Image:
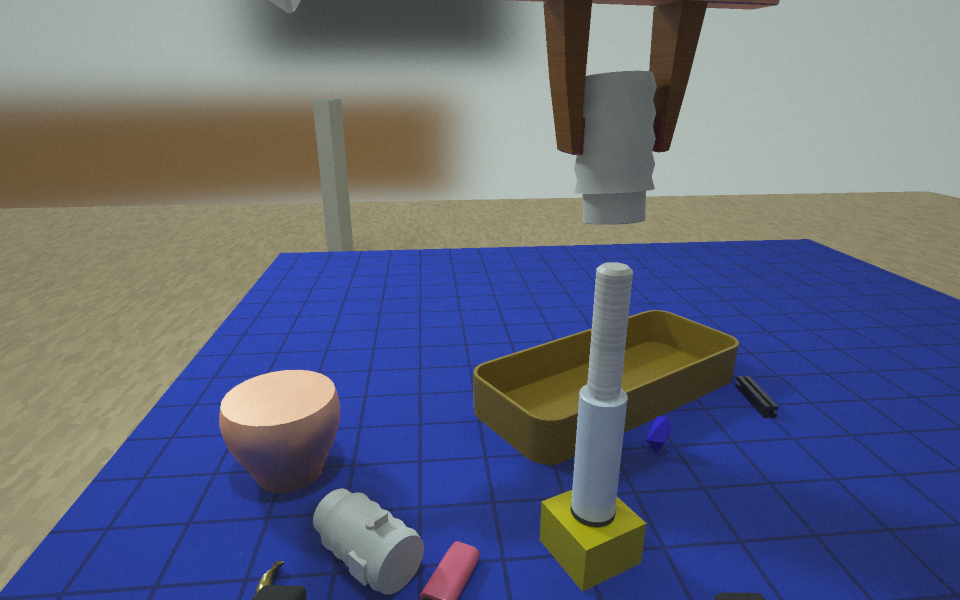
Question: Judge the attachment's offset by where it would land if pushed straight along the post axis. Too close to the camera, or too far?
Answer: Too close.
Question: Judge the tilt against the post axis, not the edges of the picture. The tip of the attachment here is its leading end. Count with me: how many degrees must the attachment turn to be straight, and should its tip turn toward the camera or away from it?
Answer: 6.0 degrees, away from the camera.
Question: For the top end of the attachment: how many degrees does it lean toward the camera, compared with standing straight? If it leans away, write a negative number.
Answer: -6.0°
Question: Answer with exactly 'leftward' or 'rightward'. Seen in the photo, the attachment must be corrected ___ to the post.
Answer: rightward
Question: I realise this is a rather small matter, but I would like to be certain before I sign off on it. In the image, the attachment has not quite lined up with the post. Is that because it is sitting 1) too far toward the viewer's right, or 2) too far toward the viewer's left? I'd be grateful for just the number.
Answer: 2
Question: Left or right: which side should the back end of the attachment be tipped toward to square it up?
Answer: Right
